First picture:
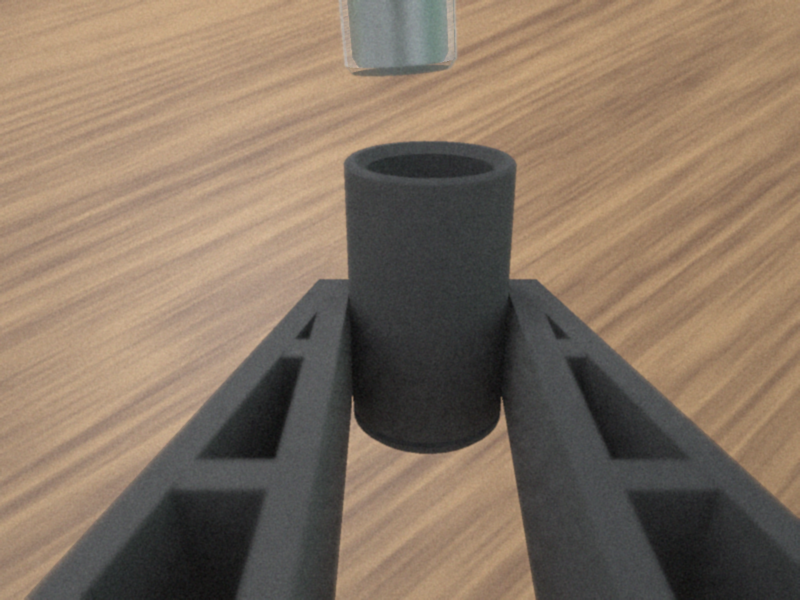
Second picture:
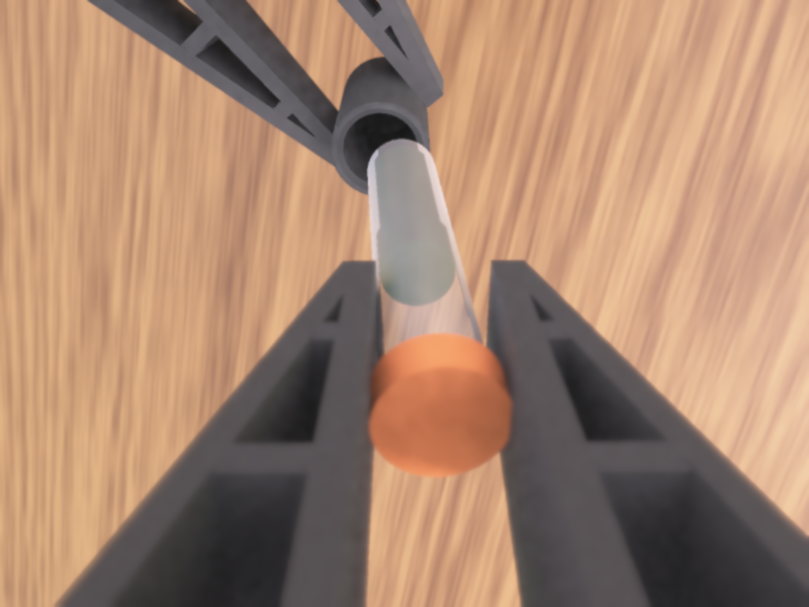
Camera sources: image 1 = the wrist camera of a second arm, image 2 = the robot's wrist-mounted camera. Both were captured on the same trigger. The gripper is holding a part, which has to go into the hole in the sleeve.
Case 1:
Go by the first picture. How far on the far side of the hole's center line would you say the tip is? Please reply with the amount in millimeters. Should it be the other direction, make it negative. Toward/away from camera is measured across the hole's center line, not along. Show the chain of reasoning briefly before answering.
The first picture: tip at [401, 70], hole at [429, 158]
The second picture: tip at [401, 170], hole at [380, 152]
Let g be the gap along the axis, d the offset away from the first picture's camera, and s the offset to the right in the first picture
s ≈ -3.4 mm
In the first picture it looks 10.2 mm out along the axis: 0.97 g + 0.23 d = 10.2
In the second picture it looks 4.4 mm across the axis (right is positive): 0.71 d - 0.71 s = 4.4
Solving: g = 9.9 mm, d = 2.8 mm
So: 2.8
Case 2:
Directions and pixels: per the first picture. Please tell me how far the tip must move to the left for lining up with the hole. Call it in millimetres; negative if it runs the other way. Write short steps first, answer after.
Tip at [401, 70], hole at [429, 158]
Gap along the axis ≈ 9.9 mm
Pushed straight in, it lands at [401, 153]
Its miss has a component of 28.1 px to the left
Scale that way ≈ 8.17 px/mm
Offset = 28.1 / 8.17 = 3.4 mm
So: -3.4
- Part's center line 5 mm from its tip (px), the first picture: [398, 25]
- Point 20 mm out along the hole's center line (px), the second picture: [377, 191]
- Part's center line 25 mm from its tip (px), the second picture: [410, 225]
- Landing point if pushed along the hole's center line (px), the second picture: [401, 151]
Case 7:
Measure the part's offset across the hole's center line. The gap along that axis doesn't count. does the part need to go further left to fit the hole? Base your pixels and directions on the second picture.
yes
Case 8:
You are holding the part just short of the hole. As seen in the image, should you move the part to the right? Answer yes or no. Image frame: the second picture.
No
